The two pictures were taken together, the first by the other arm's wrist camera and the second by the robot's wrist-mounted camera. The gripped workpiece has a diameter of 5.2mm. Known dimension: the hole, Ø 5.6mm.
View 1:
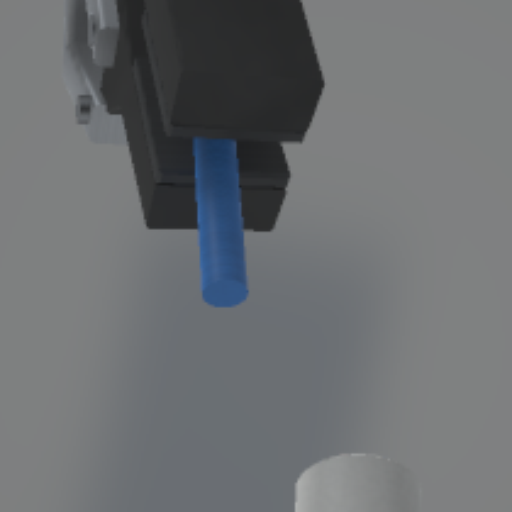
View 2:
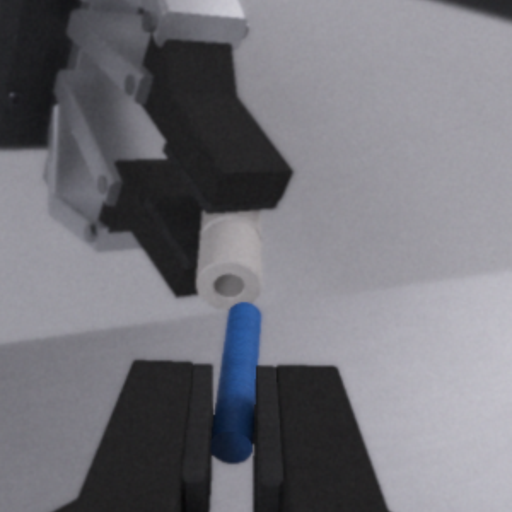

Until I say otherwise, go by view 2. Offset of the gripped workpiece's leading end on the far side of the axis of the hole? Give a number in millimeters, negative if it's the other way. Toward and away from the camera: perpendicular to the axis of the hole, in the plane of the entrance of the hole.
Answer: -14.6
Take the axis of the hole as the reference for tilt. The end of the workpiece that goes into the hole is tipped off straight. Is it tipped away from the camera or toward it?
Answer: away
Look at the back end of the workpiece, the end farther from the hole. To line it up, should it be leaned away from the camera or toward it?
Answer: Away
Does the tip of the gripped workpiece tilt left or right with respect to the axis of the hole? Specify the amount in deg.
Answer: Right, 3°
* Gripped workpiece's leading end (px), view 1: (225, 293)
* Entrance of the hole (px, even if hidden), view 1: (358, 486)
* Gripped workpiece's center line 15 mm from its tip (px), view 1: (218, 193)
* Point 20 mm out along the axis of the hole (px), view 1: (357, 330)
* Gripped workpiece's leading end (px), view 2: (244, 316)
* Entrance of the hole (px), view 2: (228, 287)
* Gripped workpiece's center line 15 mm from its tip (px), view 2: (238, 380)
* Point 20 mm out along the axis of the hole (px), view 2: (226, 365)
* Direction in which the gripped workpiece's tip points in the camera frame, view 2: [0.10, -0.44, 0.89]
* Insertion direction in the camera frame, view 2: [0.05, -0.56, 0.83]
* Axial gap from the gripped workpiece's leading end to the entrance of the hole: 24.0 mm
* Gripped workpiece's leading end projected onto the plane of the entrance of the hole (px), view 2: (245, 223)
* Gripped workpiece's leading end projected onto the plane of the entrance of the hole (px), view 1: (207, 476)
